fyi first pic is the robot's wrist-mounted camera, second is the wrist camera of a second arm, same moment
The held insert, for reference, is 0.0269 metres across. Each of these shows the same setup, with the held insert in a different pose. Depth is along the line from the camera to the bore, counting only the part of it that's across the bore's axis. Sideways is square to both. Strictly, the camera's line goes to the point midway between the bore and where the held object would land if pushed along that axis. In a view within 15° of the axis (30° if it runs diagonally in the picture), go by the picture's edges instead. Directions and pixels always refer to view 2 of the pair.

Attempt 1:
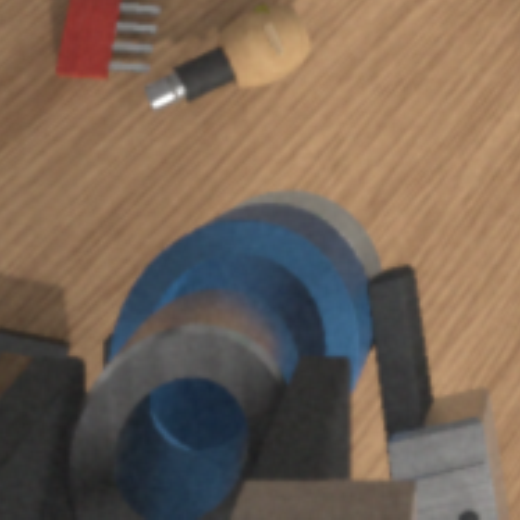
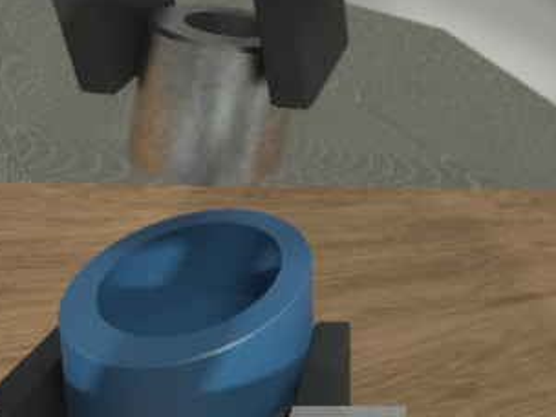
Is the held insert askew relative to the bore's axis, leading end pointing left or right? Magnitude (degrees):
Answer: left, 11°
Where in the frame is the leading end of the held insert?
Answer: (208, 147)

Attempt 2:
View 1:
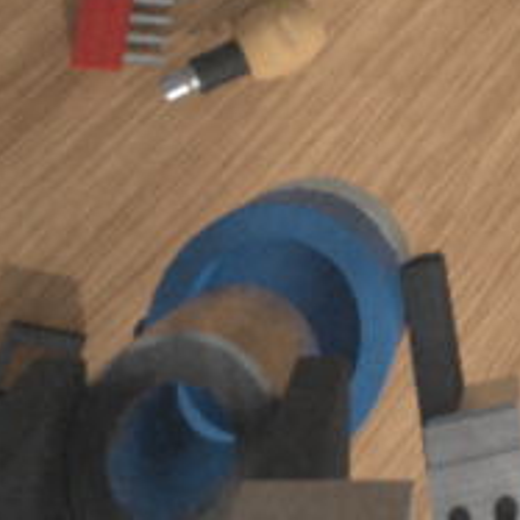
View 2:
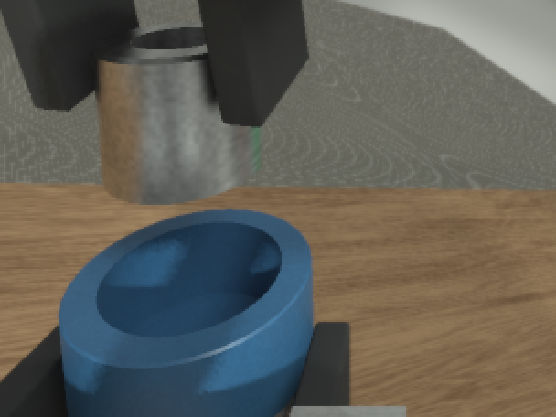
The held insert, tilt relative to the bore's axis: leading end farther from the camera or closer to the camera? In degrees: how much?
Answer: 0°
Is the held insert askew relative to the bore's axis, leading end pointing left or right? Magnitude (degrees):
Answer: 0°
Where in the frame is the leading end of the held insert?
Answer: (187, 164)

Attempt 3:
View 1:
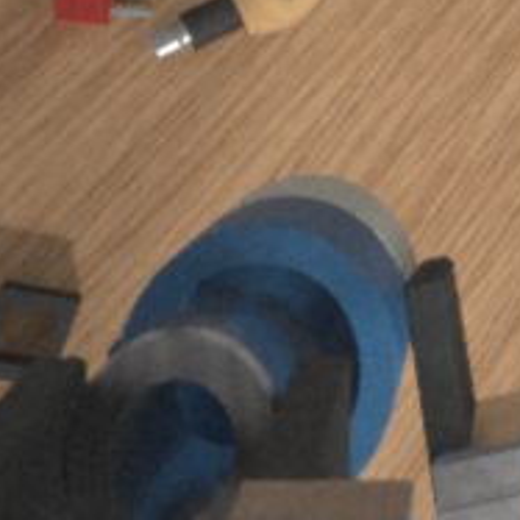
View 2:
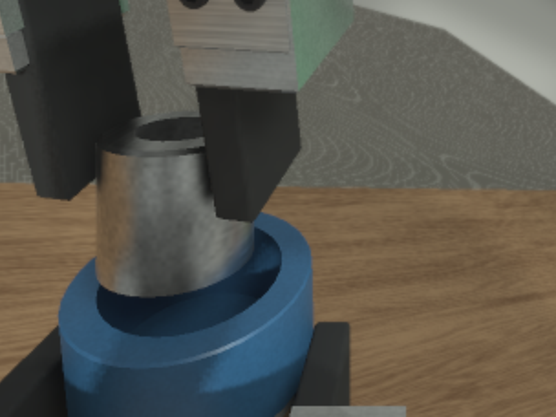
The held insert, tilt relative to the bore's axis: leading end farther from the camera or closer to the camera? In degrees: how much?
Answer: closer, 6°
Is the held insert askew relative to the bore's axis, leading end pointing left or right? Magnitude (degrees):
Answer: left, 4°
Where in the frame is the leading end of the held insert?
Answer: (178, 254)

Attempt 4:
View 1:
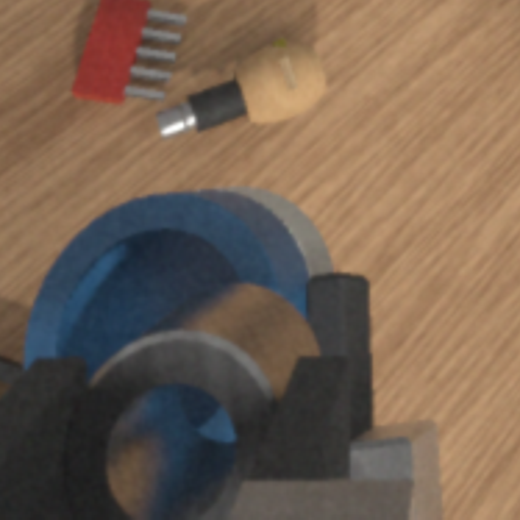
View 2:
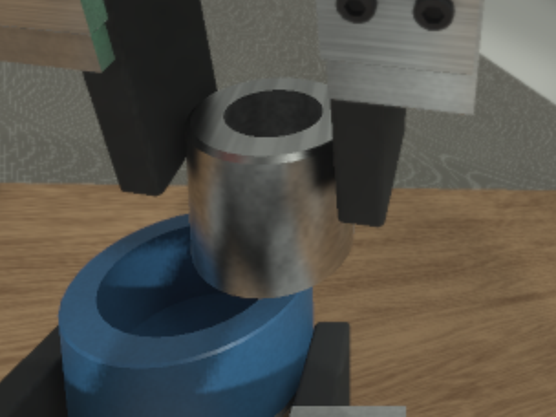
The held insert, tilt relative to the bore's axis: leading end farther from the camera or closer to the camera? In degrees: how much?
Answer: farther, 7°
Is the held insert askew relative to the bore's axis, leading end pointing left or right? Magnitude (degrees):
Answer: left, 1°
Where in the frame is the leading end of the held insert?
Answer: (275, 235)

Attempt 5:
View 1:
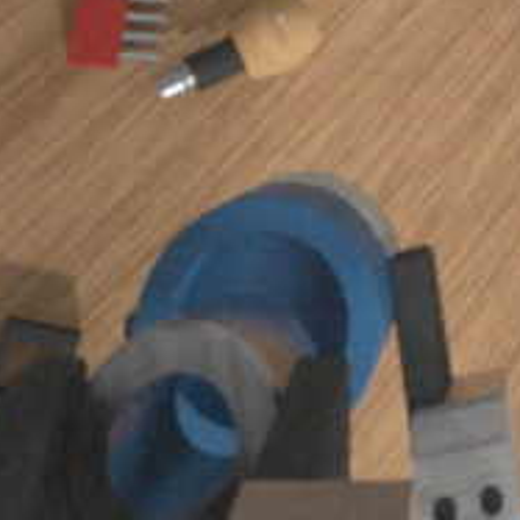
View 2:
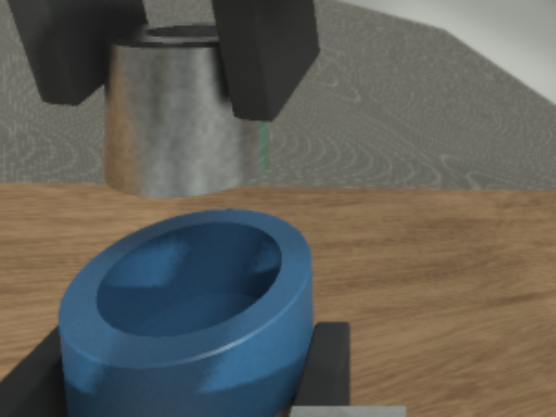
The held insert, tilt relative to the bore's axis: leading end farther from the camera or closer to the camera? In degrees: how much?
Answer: closer, 5°
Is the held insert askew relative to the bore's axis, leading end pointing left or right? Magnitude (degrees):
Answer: left, 3°
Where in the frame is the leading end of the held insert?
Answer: (191, 164)

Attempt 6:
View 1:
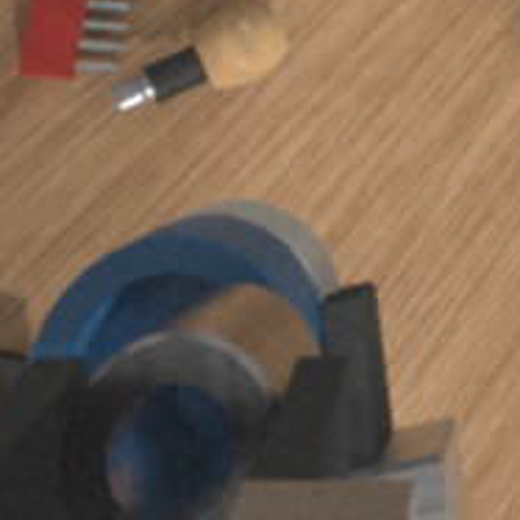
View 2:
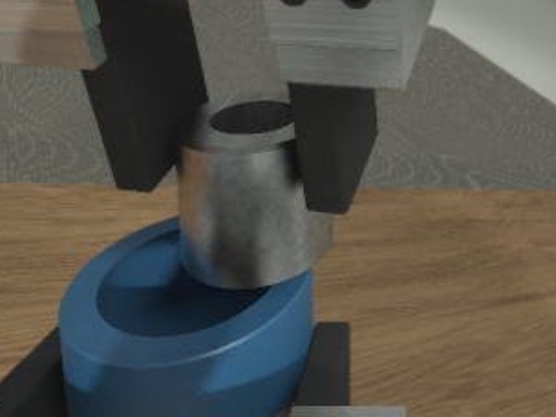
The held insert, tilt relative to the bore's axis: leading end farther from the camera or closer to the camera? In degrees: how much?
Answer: 0°
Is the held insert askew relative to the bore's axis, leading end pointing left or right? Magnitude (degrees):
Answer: 0°
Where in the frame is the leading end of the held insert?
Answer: (260, 238)
